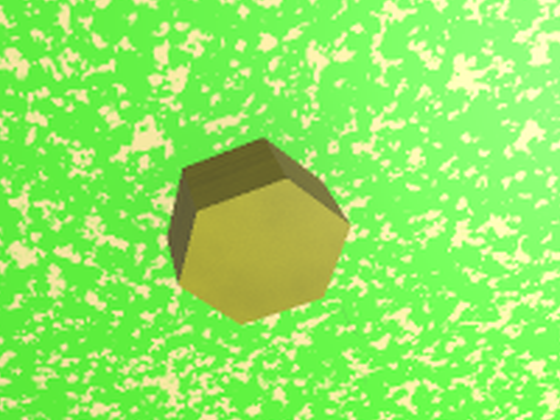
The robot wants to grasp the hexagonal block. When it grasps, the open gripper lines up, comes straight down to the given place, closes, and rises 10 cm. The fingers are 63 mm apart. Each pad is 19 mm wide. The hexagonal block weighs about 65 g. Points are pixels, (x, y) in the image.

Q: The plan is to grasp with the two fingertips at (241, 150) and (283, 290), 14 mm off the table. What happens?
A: It's held firmly, and lifts cleanly.
